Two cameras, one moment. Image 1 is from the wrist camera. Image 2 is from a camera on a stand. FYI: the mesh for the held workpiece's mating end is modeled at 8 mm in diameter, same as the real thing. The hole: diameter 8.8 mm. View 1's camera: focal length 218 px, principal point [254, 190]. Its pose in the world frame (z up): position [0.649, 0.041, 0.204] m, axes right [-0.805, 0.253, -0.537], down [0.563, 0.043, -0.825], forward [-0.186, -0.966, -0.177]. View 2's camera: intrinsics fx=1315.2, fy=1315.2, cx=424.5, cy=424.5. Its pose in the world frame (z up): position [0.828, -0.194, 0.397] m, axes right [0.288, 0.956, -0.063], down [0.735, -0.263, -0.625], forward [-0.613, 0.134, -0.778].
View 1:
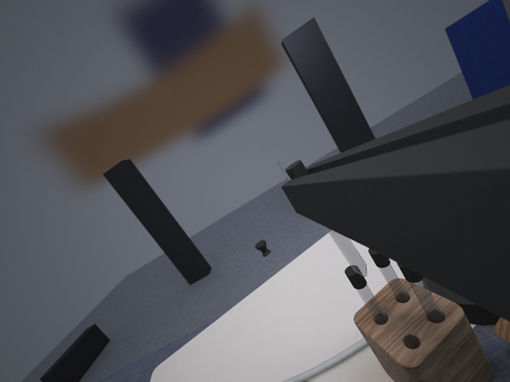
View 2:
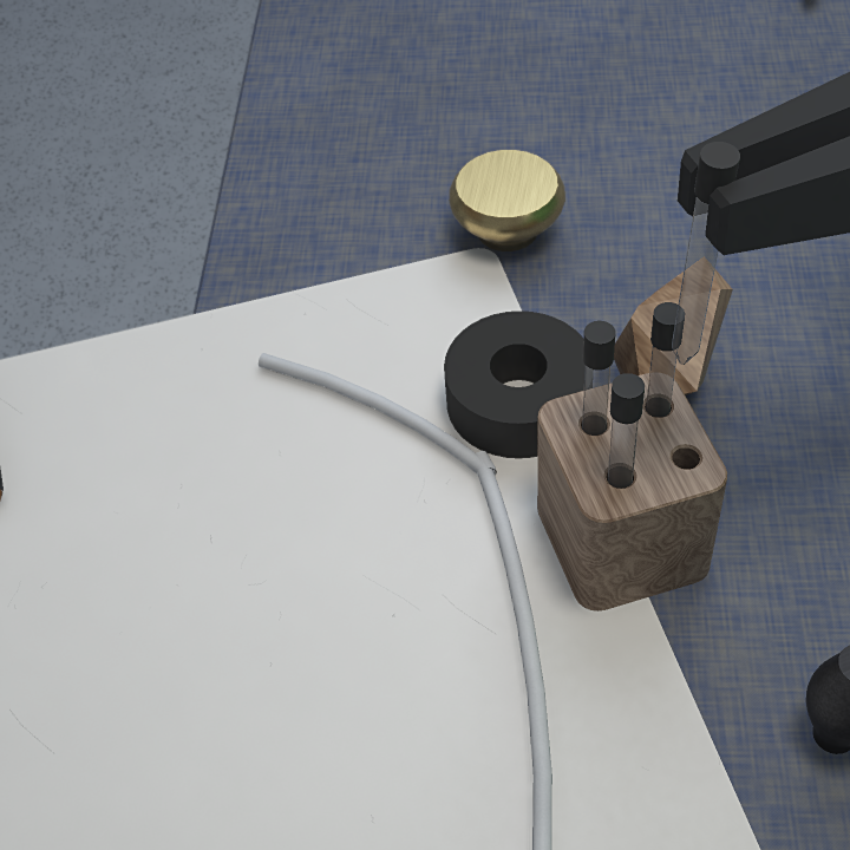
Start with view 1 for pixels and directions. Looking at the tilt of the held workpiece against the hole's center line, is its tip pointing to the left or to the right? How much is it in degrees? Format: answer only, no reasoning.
2° right

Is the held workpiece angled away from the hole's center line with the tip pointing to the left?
No

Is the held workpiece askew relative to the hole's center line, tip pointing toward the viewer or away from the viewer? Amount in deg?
1° away

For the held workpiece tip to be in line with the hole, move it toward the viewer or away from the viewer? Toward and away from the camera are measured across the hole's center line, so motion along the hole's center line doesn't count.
Toward

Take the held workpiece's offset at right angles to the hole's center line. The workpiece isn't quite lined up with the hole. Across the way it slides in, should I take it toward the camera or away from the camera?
toward
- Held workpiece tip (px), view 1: [365, 275]
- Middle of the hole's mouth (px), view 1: [410, 340]
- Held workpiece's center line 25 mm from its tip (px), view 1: [344, 244]
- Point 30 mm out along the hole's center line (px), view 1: [389, 304]
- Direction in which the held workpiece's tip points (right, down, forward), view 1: [0.57, 0.80, 0.19]
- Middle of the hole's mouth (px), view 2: [686, 456]
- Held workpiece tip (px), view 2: [682, 362]
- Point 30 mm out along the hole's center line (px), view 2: [695, 397]
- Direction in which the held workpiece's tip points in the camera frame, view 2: [0.04, 0.59, 0.81]
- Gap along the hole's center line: 50 mm
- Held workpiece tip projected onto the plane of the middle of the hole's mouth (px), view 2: [668, 464]
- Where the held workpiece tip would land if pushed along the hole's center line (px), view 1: [400, 334]

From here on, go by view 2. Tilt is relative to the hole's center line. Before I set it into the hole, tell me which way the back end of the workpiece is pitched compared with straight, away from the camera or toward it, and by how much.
Toward the camera by 2°
